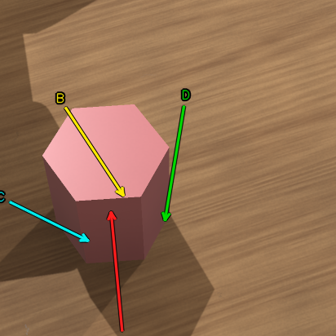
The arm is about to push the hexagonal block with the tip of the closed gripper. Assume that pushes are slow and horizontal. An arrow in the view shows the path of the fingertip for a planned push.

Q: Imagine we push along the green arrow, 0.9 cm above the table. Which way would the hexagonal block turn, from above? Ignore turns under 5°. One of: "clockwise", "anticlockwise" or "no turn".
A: clockwise
